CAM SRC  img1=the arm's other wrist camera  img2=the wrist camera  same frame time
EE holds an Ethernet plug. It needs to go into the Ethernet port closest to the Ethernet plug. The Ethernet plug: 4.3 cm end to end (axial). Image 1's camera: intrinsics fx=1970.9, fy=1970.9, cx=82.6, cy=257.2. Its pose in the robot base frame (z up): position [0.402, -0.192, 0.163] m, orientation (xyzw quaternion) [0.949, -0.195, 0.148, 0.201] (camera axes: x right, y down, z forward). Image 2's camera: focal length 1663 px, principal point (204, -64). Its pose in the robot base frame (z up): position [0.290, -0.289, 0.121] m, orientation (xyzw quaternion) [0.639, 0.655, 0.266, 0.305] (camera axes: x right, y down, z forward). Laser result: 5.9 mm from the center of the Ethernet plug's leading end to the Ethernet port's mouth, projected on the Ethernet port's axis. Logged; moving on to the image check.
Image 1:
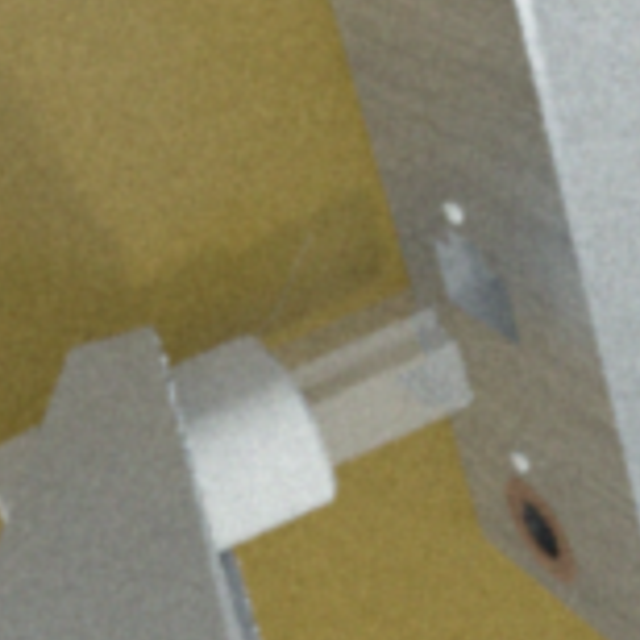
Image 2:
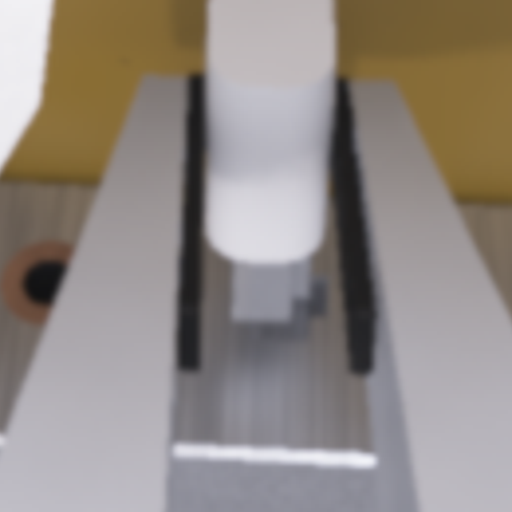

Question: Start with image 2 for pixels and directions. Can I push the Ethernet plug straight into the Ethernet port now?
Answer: No. Swing the Ethernet plug's tail end 6° toward the camera, pivoting on its tip. Roll it 2° clockwise, as seen from its tail end. Shift the Ethernet plug 2.4 mm right and 1.8 mm away from the camera. Then guide it straight in.
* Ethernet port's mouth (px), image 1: (476, 291)
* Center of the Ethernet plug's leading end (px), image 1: (438, 346)
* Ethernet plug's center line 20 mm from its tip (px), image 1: (243, 435)
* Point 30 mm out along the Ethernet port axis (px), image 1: (196, 435)
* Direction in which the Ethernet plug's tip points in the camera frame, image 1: [0.91, -0.40, 0.11]
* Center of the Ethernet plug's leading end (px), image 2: (261, 280)
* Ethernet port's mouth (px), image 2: (280, 294)
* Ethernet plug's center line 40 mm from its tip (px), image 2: (270, 44)
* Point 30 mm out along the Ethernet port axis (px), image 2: (289, 152)
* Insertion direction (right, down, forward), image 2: [0.00, 0.67, 0.74]
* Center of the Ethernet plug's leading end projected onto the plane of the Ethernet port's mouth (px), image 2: (260, 306)
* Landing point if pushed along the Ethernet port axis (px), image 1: (492, 319)
